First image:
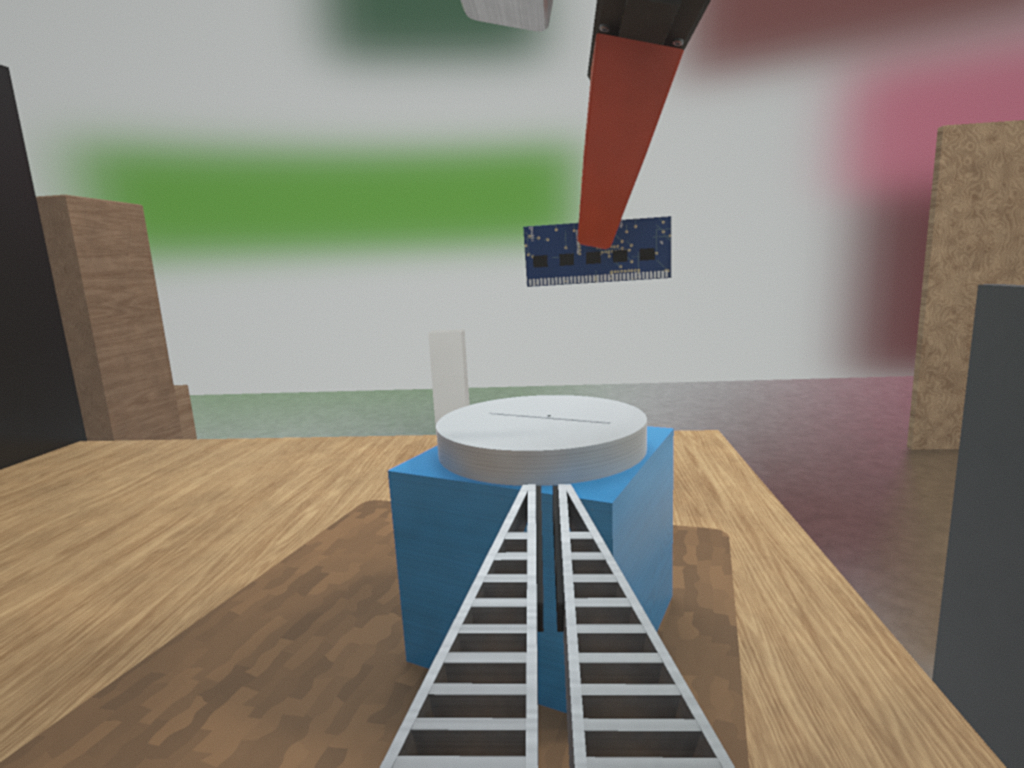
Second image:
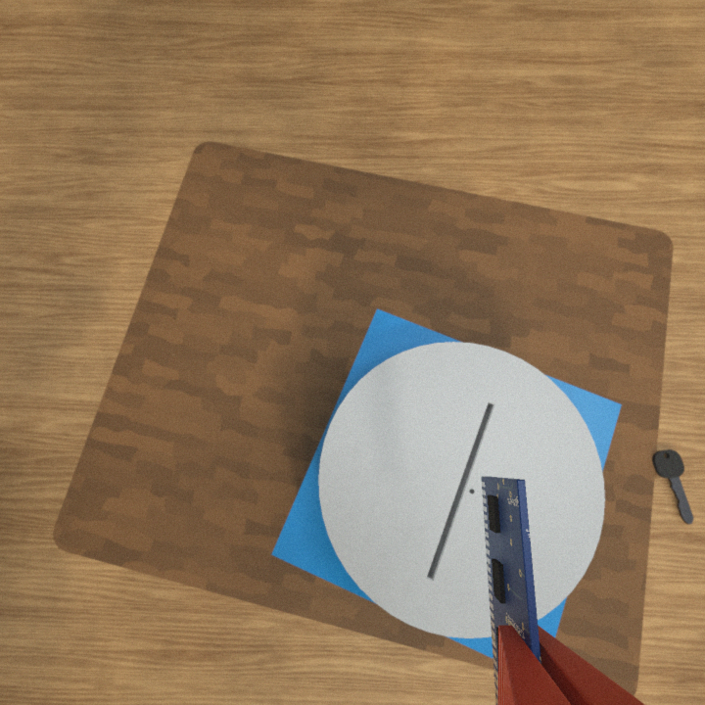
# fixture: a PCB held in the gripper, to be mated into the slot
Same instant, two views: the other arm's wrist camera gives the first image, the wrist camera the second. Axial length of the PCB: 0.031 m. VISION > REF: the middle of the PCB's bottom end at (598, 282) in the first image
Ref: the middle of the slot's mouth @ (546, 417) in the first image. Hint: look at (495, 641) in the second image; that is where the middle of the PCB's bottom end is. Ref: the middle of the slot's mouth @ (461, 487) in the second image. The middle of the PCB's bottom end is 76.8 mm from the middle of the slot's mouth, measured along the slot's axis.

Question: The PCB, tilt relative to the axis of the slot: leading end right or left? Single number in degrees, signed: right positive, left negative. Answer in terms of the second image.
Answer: 2

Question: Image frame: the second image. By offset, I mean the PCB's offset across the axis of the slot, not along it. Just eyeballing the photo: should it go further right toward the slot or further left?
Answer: It should go further right.

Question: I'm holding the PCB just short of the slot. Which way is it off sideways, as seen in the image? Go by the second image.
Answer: Left.

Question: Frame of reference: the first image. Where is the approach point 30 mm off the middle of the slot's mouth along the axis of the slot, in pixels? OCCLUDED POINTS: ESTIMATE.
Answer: (544, 367)

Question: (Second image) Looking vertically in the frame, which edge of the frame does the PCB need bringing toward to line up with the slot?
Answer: The top edge

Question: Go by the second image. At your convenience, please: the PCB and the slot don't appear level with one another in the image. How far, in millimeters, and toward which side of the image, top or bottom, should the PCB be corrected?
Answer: Toward the top, 31 mm

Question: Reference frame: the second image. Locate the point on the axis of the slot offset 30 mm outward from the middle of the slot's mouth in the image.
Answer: (480, 492)

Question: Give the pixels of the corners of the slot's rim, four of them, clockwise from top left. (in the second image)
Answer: (487, 404), (492, 406), (433, 576), (428, 574)

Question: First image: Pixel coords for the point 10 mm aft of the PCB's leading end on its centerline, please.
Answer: (597, 263)

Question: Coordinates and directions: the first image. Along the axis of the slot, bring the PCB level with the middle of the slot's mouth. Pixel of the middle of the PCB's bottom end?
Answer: (600, 421)

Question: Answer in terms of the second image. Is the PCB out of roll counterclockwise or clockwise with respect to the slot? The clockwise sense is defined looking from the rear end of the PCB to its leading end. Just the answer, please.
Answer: counterclockwise

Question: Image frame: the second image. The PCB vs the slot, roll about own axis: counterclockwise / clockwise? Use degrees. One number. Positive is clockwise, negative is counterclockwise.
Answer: -23

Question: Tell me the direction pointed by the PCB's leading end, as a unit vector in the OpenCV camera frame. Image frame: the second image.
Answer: [0.06, 0.25, 0.97]

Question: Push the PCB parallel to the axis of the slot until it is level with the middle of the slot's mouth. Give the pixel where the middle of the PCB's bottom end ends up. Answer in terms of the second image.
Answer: (439, 565)

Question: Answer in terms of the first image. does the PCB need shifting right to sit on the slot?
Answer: no

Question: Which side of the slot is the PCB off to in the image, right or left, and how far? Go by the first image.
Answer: Right, 31 mm
